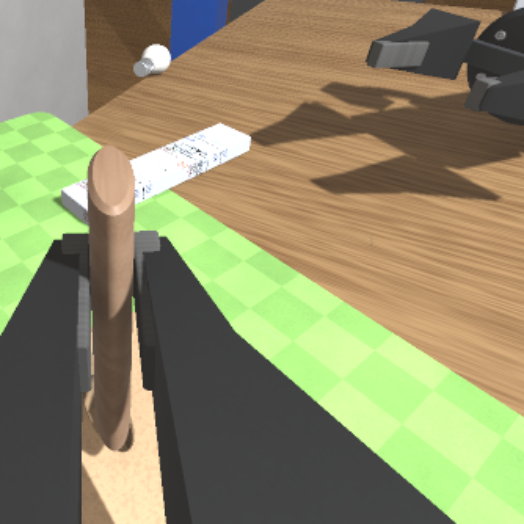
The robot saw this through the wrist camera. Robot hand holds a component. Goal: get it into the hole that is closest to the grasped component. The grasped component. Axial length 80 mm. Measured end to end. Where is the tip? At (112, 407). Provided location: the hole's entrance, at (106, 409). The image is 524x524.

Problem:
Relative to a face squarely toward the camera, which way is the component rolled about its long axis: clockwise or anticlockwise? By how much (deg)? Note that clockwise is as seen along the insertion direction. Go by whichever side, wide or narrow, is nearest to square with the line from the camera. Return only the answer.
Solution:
2° anticlockwise

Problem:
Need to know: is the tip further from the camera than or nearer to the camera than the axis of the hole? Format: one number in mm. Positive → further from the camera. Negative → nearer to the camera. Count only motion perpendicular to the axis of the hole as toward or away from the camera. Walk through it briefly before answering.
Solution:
Tip at (112, 407), hole at (106, 409)
Gap along the axis ≈ 8.5 mm
Pushed straight in, it lands at (112, 425)
Its miss has a component of 16.4 px nearer to the camera
Scale that way ≈ 3.17 px/mm
Offset = 16.4 / 3.17 = 5.2 mm
Final answer: -5.2

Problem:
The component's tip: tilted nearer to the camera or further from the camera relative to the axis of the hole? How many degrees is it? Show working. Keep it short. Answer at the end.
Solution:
If it were straight, the component would be seen about 34° from end-on
It's seen about 33° from end-on
Its top leans 34 - 33 = 1° nearer to the camera, so its tip points further from the camera
Final answer: 1° further

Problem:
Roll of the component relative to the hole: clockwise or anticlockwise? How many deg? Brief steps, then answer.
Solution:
Across its tip, its midline runs from (99, 407) to (125, 407)
Matched to the hole, that would run from (100, 412) to (124, 402)
So it's rolled about 23° clockwise
Final answer: 23° clockwise
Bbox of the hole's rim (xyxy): [82, 373, 132, 450]
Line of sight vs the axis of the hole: 34°
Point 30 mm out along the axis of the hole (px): (104, 340)
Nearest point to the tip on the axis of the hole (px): (105, 391)
